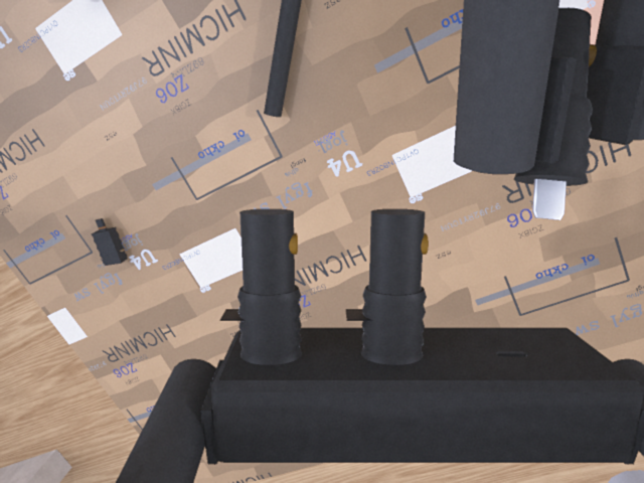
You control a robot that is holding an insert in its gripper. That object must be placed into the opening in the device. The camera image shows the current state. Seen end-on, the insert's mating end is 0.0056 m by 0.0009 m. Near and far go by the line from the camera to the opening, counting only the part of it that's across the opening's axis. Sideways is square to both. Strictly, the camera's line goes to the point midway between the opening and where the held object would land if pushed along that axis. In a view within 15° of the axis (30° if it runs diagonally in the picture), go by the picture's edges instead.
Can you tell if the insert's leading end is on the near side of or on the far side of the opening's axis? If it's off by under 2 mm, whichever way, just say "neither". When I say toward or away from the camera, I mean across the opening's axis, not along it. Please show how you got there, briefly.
Leading end at x=547, y=218, opening at x=512, y=354
Gap along the axis ≈ 28.5 mm
Pushed straight in, it lands at x=529, y=366
Its miss has a component of 8.9 px to the near side
Scale that way ≈ 2.32 px/mm
Offset = 8.9 / 2.32 = 3.8 mm
Final answer: near side
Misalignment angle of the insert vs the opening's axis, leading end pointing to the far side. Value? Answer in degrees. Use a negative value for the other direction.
-16
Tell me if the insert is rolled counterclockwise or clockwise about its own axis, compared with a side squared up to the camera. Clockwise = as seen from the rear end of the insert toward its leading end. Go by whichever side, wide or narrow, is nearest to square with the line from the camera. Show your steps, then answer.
Across its leading end, its midline runs from x=535, y=217 to x=559, y=219
Square to the camera, that would run from x=533, y=218 to x=561, y=219
So it's rolled about 30° counterclockwise
Final answer: counterclockwise
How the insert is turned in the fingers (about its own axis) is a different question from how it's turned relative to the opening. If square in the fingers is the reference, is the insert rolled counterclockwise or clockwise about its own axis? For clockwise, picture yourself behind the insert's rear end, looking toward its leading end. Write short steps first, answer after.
Across its leading end, its midline runs from x=535, y=217 to x=559, y=219
Square in the fingers, that would run from x=538, y=217 to x=556, y=220
So it's rolled about 19° clockwise
Final answer: clockwise
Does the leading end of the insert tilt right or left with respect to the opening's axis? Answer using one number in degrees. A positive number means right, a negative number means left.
3
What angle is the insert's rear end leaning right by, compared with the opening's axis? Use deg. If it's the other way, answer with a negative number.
-3
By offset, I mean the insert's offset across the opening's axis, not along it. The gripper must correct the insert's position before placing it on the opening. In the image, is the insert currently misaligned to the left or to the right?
To the right
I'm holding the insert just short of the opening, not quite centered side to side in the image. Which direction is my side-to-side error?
Rightward.
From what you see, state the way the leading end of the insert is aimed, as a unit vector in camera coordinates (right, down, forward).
[-0.09, 1.00, -0.04]
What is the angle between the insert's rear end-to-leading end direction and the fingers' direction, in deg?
31°
